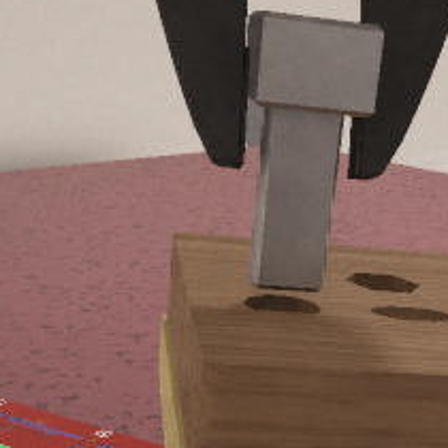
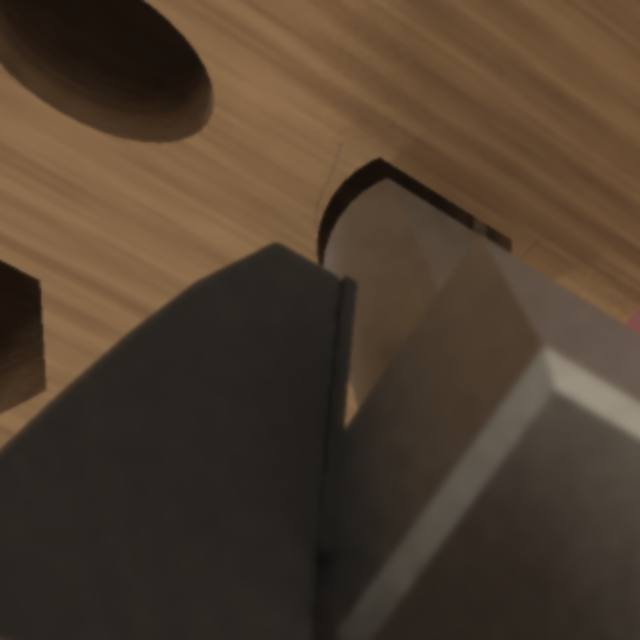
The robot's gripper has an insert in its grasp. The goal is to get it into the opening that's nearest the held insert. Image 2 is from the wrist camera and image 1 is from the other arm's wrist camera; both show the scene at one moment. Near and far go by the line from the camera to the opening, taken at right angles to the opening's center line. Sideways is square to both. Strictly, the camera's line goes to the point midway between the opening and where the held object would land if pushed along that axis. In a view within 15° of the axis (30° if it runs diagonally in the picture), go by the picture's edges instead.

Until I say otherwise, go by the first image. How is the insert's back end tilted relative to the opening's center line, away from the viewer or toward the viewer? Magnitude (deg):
0°
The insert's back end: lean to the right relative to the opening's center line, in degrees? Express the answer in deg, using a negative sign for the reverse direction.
0
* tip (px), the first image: (285,286)
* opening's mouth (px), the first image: (282,305)
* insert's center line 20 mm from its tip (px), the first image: (296,181)
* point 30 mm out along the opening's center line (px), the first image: (300,148)
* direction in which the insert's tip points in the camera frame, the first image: [-0.12, 0.94, 0.32]
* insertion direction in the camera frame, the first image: [-0.12, 0.94, 0.32]
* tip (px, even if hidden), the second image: (423,264)
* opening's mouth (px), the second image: (415,246)
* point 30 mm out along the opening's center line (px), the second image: (494,422)
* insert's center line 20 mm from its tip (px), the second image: (474,378)
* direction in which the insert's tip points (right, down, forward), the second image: [-0.21, -0.47, 0.86]
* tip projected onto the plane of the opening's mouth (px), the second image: (415,246)
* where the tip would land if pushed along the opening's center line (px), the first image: (283,305)
